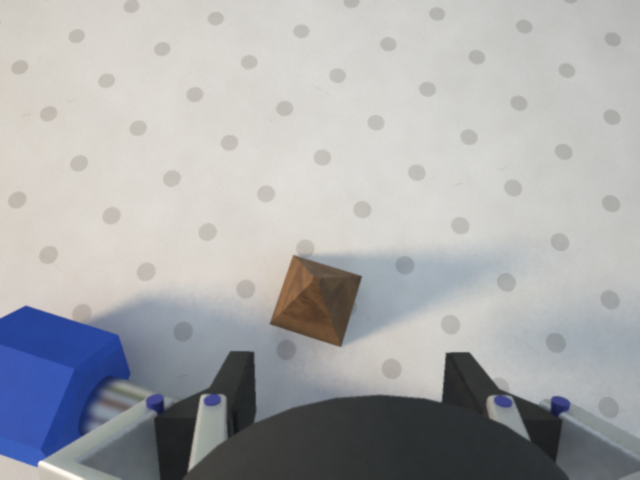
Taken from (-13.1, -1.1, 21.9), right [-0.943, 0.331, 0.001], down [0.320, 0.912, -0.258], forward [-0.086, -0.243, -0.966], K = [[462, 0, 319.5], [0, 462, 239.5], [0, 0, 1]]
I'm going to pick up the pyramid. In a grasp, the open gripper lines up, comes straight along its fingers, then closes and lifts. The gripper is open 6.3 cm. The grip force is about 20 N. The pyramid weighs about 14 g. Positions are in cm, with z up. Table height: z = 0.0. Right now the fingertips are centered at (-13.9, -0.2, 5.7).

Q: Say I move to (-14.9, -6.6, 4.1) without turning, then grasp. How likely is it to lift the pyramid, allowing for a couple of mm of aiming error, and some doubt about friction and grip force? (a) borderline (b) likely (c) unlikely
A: c

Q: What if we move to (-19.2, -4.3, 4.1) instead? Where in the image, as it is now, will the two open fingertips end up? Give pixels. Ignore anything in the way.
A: (357, 234) and (514, 235)

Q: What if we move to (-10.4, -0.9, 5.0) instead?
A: (157, 395) and (338, 396)

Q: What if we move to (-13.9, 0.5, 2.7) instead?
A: (270, 396) and (430, 397)
